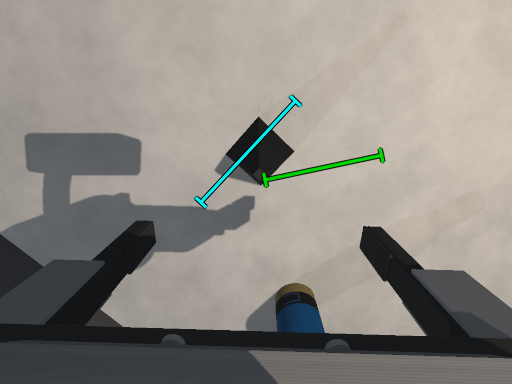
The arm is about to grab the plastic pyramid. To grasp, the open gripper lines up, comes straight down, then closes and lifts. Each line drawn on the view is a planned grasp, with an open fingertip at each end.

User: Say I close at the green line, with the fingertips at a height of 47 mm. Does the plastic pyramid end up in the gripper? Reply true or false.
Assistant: false
